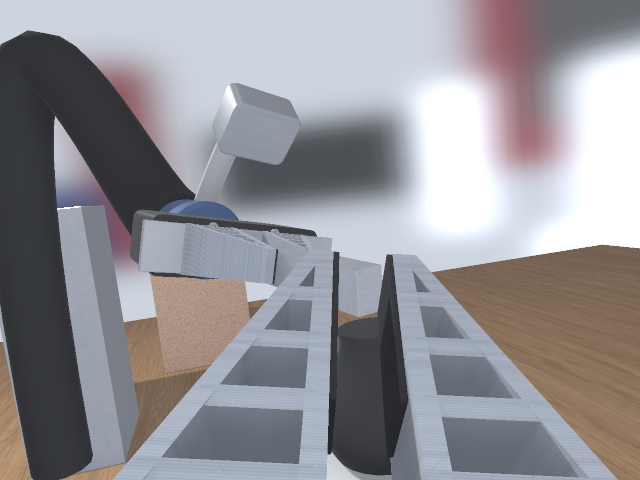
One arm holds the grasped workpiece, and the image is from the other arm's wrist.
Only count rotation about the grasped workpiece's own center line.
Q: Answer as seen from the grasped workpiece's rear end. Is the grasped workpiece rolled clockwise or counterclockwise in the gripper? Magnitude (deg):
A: Clockwise, 13°
